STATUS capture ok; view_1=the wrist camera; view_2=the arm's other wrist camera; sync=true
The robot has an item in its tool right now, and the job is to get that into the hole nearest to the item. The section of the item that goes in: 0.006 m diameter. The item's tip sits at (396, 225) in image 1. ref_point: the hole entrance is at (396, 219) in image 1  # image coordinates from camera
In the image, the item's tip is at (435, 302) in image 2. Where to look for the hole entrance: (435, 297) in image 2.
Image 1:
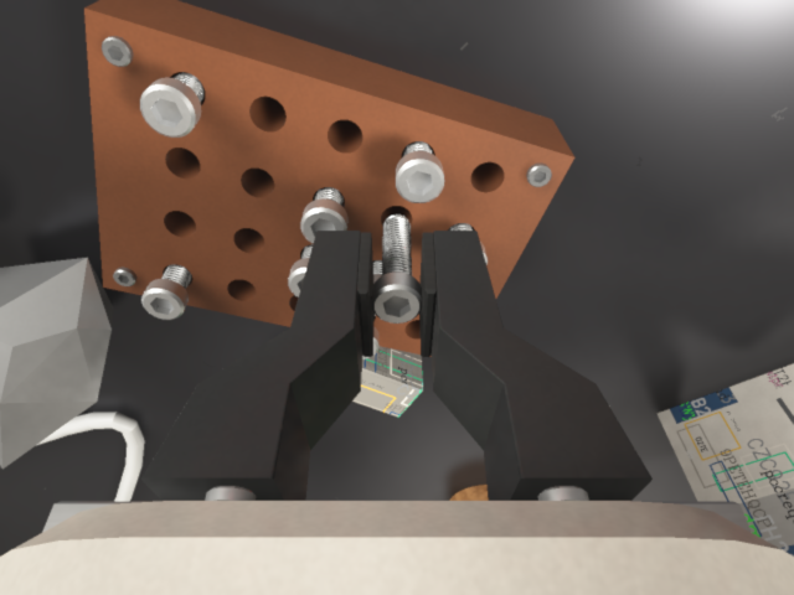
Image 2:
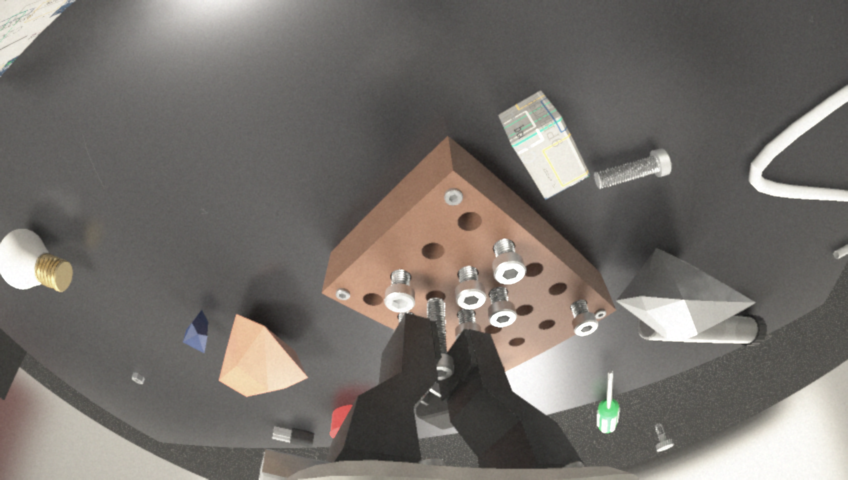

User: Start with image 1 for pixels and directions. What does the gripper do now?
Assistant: It's lined up and straight, so push it straight in.
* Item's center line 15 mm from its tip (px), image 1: (396, 266)
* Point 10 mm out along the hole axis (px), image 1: (396, 244)
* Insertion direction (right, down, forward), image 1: [0.00, -0.64, 0.77]
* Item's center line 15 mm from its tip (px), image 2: (437, 339)
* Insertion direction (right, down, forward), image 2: [-0.02, -0.66, 0.75]
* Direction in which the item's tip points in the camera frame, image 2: [-0.02, -0.66, 0.75]
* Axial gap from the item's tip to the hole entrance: 2.6 mm
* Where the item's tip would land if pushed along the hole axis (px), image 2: (435, 296)
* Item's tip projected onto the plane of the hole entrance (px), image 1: (396, 219)
